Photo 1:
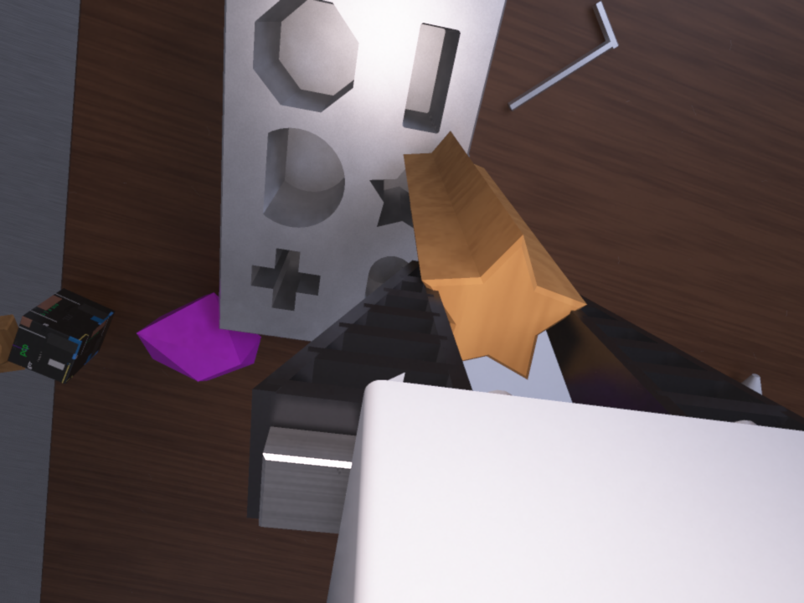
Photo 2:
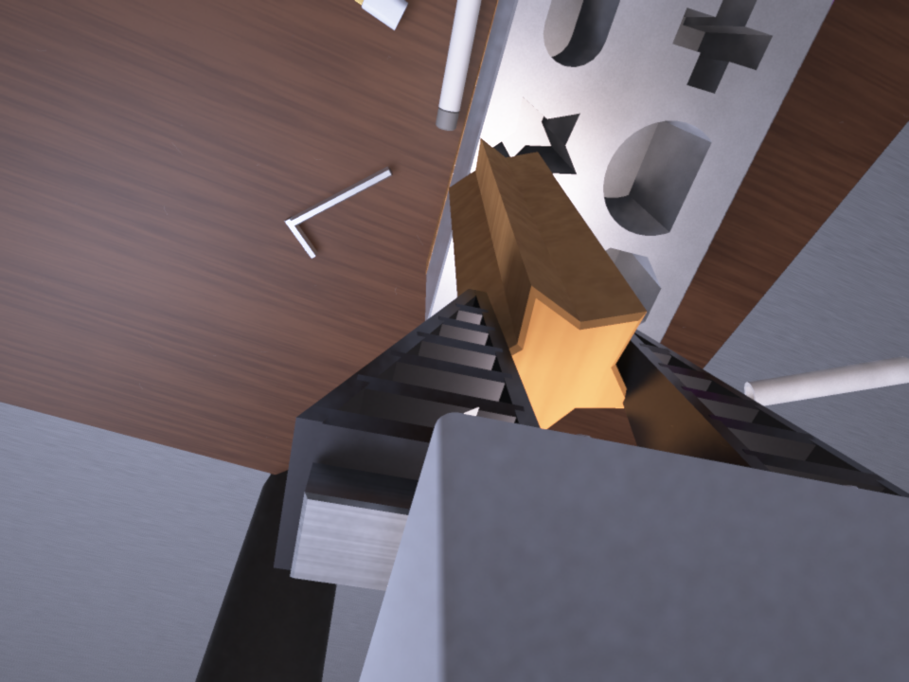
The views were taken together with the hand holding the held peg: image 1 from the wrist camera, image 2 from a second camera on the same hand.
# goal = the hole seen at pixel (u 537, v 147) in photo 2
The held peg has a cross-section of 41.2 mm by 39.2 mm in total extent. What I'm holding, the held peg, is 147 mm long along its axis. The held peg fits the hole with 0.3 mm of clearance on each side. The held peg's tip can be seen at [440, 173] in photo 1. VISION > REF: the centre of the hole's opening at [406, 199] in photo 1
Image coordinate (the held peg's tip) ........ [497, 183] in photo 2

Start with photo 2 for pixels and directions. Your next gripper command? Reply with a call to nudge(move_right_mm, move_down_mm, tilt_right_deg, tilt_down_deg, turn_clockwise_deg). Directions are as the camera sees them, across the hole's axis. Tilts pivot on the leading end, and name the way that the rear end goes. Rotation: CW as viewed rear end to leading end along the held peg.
nudge(18.1, -14.1, 0, -1, 1)
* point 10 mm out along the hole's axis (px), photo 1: [407, 205]
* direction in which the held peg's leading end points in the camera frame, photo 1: [-0.02, -0.46, 0.89]
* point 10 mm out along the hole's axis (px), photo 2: [541, 151]
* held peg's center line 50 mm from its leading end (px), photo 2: [510, 221]
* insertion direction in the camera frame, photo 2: [-0.03, -0.49, 0.87]
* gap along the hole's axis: 7.0 mm
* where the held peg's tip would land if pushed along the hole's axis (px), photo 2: [495, 179]
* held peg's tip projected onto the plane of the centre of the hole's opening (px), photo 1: [439, 170]
